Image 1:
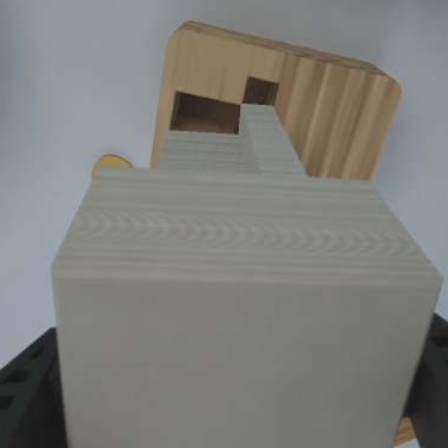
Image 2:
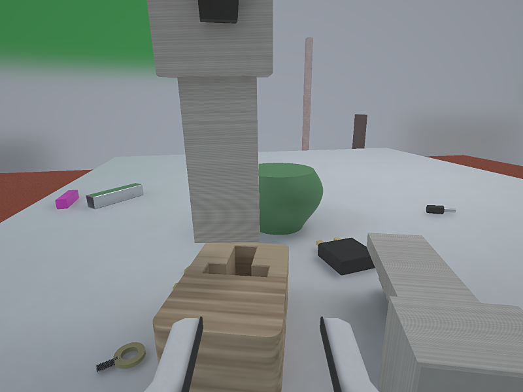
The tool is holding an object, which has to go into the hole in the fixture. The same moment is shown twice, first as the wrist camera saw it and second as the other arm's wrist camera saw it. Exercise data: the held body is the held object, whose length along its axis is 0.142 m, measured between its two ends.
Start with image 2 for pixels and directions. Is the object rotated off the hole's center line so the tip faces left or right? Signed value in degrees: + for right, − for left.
0.9

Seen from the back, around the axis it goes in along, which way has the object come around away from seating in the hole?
Counterclockwise

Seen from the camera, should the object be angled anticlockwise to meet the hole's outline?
No

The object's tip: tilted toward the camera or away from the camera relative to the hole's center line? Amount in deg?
away, 3.6 degrees

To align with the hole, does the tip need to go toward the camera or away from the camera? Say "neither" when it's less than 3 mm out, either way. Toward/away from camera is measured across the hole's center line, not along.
neither

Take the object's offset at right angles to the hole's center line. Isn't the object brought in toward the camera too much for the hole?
No
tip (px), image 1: (216, 153)
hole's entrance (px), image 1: (220, 121)
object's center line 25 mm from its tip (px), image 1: (218, 175)
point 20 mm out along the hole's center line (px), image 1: (219, 134)
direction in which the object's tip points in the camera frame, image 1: [-0.09, -0.46, 0.88]
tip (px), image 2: (230, 228)
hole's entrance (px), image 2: (240, 258)
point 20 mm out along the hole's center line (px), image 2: (239, 233)
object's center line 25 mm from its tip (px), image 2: (228, 194)
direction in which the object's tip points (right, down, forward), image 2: [0.02, 0.94, 0.35]
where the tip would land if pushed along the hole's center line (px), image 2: (231, 258)
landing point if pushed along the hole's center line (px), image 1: (218, 136)

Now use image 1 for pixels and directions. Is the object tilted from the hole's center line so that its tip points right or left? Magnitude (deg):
left, 3.7 degrees

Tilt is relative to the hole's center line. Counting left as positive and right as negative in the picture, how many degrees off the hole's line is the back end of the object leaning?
-3.7°
